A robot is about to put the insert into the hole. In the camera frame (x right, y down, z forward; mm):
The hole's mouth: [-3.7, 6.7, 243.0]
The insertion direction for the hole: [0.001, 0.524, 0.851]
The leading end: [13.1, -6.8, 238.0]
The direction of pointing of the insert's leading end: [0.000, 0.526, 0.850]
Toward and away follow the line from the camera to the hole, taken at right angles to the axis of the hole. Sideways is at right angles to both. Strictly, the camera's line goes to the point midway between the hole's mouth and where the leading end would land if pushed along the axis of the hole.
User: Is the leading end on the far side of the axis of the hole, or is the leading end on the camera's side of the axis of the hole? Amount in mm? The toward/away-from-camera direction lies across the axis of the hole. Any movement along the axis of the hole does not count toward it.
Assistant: far side, 9.5 mm
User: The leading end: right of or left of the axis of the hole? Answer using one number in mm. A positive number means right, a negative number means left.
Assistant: 16.5
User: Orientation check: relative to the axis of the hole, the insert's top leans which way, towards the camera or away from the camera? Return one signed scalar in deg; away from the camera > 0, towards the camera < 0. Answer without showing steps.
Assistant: 0.1
